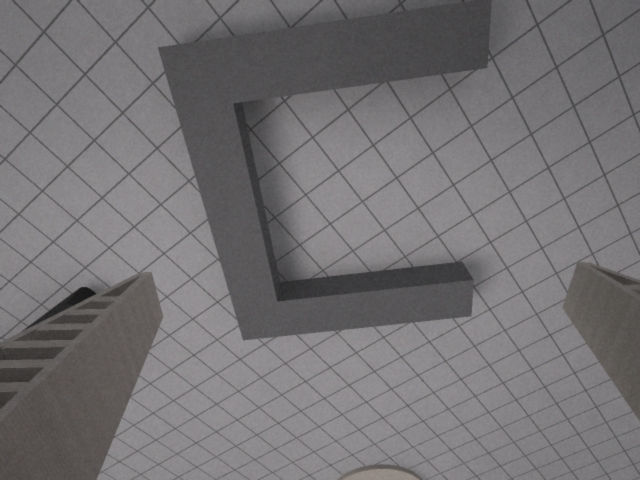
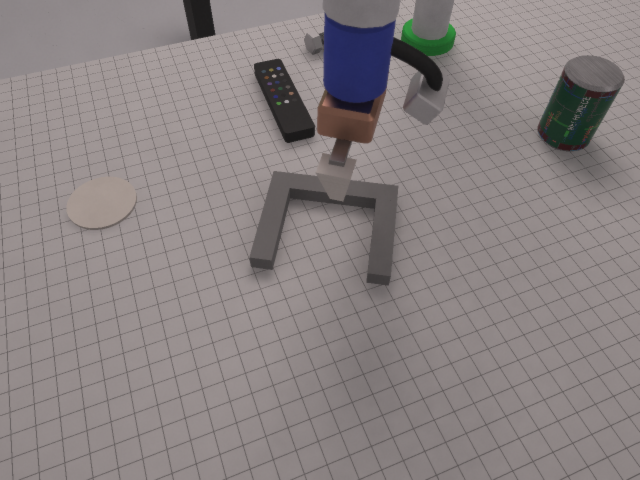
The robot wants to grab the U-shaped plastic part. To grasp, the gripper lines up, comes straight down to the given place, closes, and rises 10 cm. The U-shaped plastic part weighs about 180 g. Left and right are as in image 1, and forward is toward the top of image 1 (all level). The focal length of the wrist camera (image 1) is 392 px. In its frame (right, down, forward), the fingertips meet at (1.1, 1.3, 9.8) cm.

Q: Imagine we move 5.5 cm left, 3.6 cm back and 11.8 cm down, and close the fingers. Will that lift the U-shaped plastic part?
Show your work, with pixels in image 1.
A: Open fingertips: (148, 223) and (332, 218)
Their height above the table: 0.5 cm
Way in: clear.
The fingers overlap it by 1.5 cm from their tips.
Width at the pads: 2.7 cm
Once gripped, the pads press on it about 5° from head-on.
Weight: about 180 g
Center of mass: (310, 201), 4.1 cm horizontally from the middle of where it's gripped
The pads can hold that.
Answer: Yes
